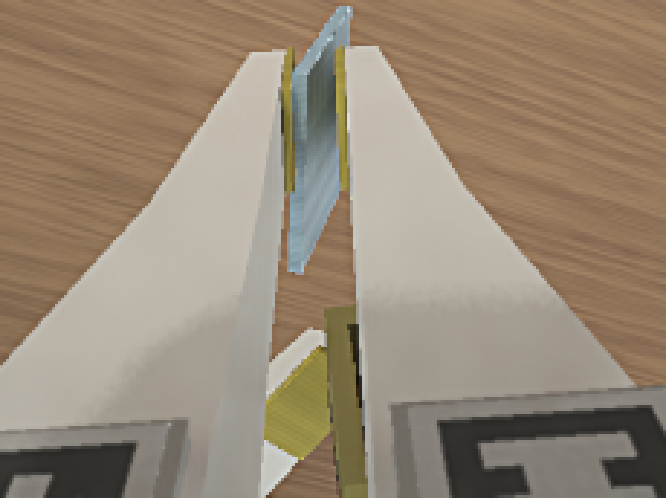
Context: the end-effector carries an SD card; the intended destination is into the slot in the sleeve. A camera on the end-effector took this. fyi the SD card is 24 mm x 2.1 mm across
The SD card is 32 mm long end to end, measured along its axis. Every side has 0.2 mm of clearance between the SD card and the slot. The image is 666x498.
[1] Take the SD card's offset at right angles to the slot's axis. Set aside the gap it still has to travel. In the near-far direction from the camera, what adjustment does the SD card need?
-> Move it nearer the camera.

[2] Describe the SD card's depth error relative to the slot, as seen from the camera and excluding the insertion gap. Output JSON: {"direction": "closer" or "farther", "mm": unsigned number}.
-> {"direction": "farther", "mm": 5}

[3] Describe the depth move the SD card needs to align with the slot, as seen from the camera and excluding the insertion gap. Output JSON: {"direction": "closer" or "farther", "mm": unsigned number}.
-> {"direction": "closer", "mm": 5}

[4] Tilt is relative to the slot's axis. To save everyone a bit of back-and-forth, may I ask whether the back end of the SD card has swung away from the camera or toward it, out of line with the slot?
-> Away

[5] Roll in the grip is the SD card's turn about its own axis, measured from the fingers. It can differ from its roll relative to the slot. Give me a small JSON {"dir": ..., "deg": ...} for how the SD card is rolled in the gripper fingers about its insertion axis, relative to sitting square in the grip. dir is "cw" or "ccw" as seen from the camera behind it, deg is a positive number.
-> {"dir": "cw", "deg": 17}

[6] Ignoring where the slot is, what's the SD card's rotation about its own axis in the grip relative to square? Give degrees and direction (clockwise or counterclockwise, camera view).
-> 17° clockwise

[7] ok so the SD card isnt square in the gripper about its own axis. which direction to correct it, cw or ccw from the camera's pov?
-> ccw

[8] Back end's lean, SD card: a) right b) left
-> a

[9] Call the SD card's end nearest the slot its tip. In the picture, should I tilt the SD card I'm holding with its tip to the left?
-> No

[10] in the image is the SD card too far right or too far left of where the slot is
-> too far left

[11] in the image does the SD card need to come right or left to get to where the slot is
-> right

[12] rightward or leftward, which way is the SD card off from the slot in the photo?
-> leftward

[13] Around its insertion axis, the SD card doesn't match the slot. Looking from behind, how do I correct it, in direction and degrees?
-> Counter-clockwise by 21°

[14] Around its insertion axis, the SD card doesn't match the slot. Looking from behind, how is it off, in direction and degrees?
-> Clockwise by 21°
